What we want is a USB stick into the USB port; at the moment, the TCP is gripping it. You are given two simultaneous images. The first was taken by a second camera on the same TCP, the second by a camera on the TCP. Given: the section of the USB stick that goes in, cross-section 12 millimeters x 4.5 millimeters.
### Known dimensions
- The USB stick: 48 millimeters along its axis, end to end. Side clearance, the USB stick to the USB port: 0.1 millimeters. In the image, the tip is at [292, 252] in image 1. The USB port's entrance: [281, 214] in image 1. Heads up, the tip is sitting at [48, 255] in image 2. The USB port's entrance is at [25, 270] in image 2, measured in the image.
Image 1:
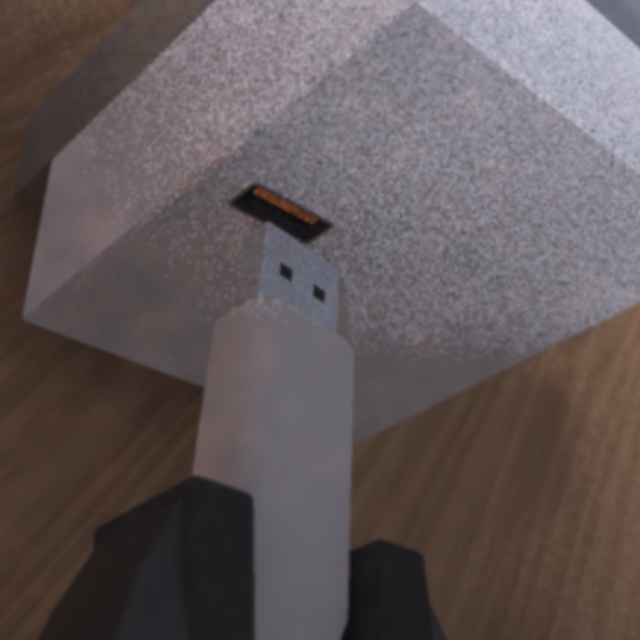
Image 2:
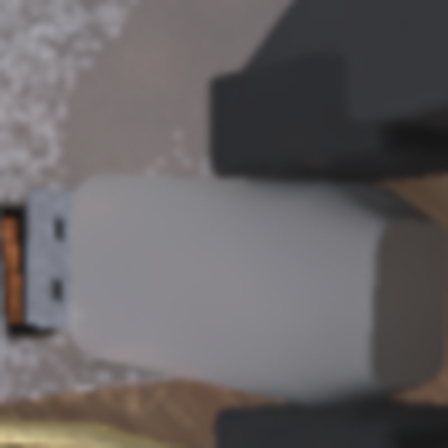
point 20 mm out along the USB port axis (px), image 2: [140, 264]
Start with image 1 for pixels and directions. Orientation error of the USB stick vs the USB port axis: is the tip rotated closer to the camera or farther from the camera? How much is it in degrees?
farther, 4 degrees
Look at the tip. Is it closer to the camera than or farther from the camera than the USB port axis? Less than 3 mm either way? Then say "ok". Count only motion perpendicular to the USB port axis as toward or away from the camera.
ok
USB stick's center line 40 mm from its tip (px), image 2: [336, 294]
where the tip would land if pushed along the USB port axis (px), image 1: [291, 217]
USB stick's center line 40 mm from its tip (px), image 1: [264, 590]
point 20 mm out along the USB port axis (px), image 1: [282, 358]
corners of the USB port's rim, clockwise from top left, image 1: [230, 203], [255, 184], [331, 225], [306, 242]
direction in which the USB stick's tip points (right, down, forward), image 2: [-0.65, -0.12, 0.75]
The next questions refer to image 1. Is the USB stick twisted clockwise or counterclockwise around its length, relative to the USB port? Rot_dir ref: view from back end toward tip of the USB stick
clockwise
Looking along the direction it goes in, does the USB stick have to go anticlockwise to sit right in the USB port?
Yes
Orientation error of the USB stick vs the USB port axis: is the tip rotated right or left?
right
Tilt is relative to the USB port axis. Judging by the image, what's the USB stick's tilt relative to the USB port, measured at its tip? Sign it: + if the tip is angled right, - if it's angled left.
4°
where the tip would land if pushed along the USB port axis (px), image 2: [20, 257]
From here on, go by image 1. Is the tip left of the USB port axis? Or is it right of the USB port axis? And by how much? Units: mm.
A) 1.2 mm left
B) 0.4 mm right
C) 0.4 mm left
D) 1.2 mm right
D
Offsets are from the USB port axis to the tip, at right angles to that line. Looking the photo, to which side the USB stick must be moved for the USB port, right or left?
Left
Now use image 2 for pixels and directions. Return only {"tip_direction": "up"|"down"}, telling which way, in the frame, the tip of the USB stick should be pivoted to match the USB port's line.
{"tip_direction": "down"}
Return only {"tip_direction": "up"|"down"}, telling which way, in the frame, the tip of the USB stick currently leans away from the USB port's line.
{"tip_direction": "up"}
